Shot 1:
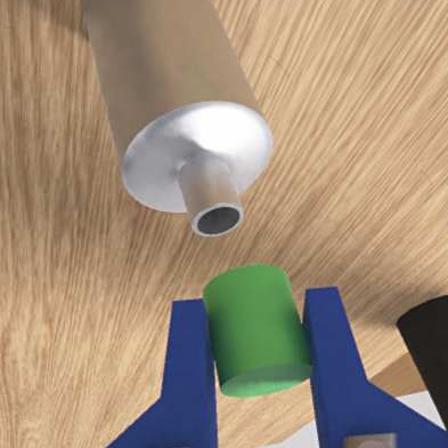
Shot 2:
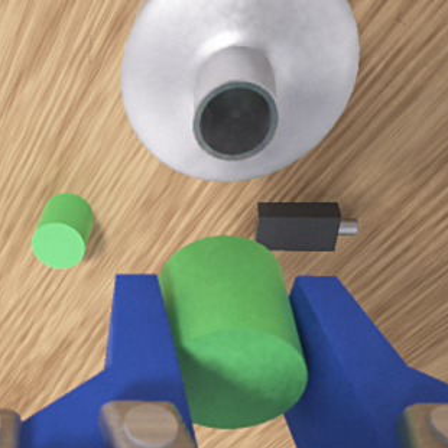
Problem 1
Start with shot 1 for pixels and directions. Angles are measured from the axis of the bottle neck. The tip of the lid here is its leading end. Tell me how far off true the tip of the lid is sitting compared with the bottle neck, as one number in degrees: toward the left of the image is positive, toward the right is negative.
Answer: -5°

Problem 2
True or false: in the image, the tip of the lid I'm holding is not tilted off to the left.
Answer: True

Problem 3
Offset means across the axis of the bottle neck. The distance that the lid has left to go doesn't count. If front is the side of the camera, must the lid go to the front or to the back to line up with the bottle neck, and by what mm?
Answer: To the back, 12.2 mm.

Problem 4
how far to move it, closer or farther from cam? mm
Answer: farther, 12.2 mm

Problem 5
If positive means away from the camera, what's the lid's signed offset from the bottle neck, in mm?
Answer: -12.2 mm
